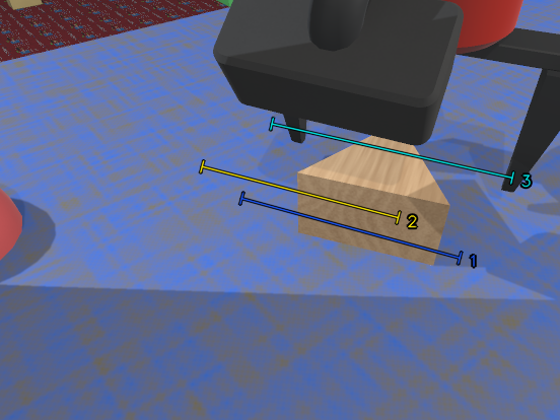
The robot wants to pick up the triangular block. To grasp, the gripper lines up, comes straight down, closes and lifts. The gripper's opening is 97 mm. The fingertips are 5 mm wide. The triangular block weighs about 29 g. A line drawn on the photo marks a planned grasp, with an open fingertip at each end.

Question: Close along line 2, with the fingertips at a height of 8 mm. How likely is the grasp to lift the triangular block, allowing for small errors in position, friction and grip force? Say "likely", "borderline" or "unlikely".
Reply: unlikely
